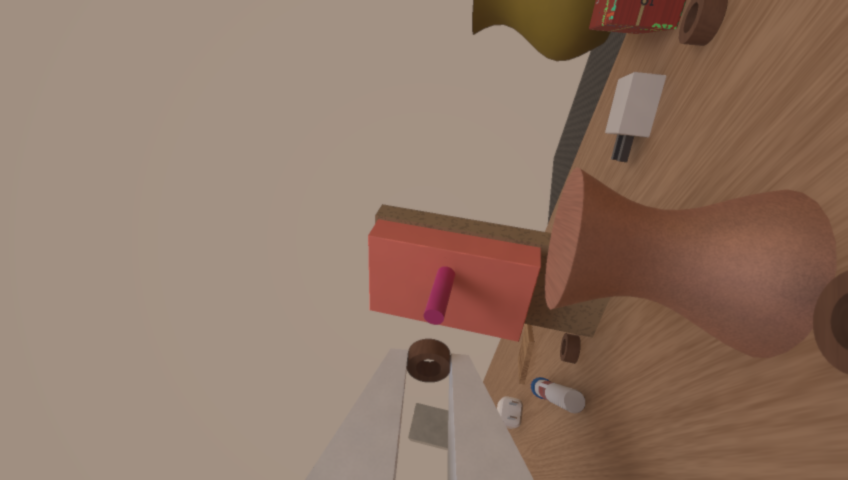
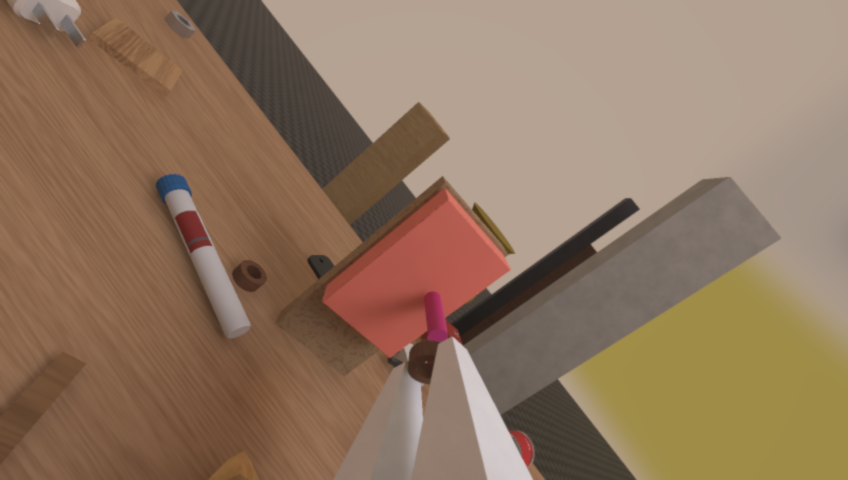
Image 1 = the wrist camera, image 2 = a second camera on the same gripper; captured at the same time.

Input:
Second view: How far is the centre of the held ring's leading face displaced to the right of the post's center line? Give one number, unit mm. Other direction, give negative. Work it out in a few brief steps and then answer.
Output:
Leading end at (430, 354), post at (438, 337)
Gap along the axis ≈ 13.7 mm
Pushed straight on, it lands at (427, 331)
Its miss has a component of 9.9 px left
Scale that way ≈ 2.42 px/mm
Offset = 9.9 / 2.42 = 4.1 mm
So: -4.1
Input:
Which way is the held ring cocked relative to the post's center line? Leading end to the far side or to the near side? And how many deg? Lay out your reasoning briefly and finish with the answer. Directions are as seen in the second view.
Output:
Leading end at (430, 354)
10 mm back along its center line: (429, 376)
If it were straight, that would be at (432, 373)
The difference has a component of 2.5 px to the far side
At about 2.11 px/mm, that's 2.5 / 2.11 = 1.2 mm
Its rear end leans asin(1.2 / 10) = 7° that way, so its leading end points to the near side
So: near side, 7°
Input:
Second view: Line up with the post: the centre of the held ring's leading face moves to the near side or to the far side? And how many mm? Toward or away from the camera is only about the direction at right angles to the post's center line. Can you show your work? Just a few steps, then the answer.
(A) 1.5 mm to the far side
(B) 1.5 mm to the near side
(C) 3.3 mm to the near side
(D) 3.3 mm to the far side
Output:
The second view: leading end at (430, 354), post at (438, 337)
The first view: leading end at (429, 352), post at (433, 317)
Let g be the gap along the axis, d the offset away from the second view's camera, and s the offset to the right in the second view
s ≈ -4.1 mm
In the second view it looks 6.0 mm out along the axis: 0.63 g + 0.77 d + 0.01 s = 6.0
In the first view it looks 13.2 mm out along the axis: 0.72 g - 0.62 d - 0.31 s = 13.2
Solving: g = 13.7 mm, d = -3.3 mm
So: D
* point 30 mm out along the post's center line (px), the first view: (415, 379)
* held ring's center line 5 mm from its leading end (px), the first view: (428, 363)
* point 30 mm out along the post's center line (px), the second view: (446, 392)
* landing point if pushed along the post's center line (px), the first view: (436, 326)
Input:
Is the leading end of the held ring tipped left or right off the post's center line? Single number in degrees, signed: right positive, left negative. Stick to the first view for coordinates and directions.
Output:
-10
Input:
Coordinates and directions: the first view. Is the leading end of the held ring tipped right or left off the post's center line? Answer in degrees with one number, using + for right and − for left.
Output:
-10
